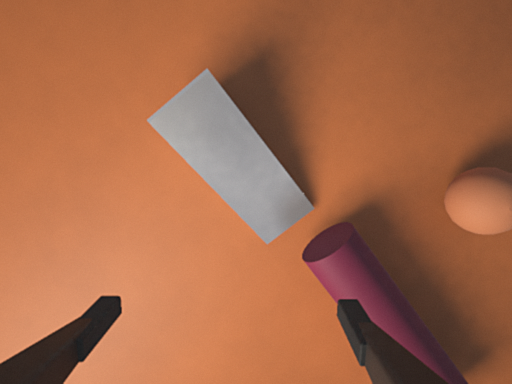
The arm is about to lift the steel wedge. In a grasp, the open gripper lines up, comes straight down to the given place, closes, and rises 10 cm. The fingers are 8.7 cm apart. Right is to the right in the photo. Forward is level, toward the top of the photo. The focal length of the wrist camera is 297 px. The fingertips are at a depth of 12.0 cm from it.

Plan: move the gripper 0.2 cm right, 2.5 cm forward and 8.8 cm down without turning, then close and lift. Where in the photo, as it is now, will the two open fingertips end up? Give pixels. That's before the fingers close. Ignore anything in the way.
(179, 201) and (306, 203)

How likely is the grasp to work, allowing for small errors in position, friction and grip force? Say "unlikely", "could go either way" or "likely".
unlikely
